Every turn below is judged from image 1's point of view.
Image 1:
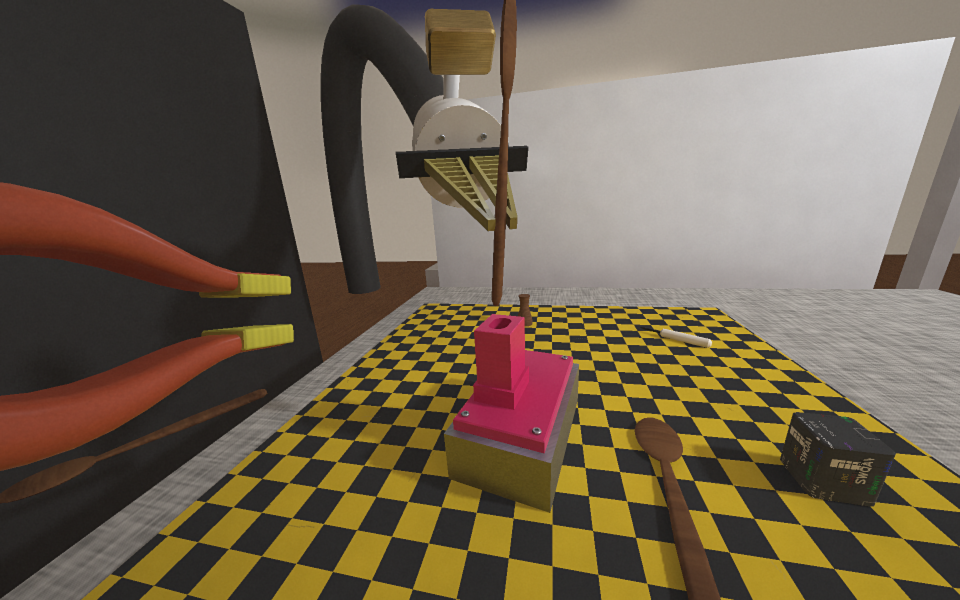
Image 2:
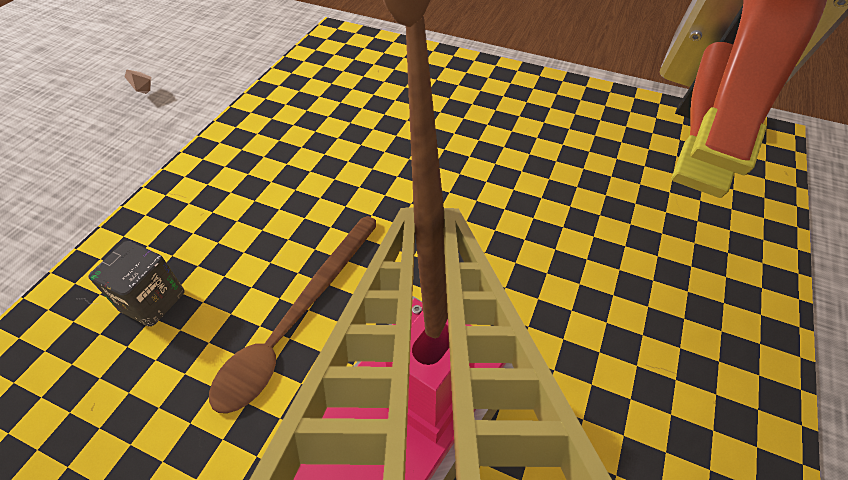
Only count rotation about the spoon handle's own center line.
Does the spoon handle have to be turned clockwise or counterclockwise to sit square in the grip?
counterclockwise
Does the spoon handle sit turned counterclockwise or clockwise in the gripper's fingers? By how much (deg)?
clockwise, 24°
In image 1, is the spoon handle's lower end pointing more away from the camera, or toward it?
away
